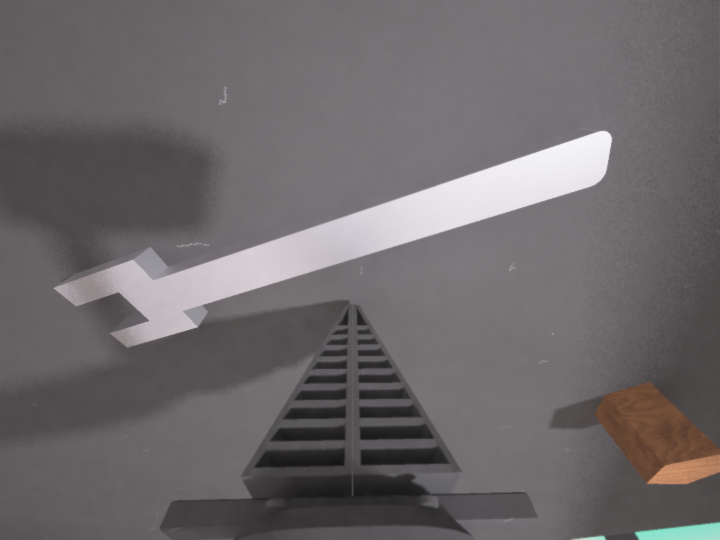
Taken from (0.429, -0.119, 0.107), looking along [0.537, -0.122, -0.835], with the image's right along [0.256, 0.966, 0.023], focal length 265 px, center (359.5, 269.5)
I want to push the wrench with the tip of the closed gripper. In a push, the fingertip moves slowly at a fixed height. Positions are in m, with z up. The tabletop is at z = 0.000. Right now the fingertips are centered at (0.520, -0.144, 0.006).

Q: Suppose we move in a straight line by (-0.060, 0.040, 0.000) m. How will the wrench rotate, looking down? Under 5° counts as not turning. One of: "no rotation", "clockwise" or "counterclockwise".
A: counterclockwise
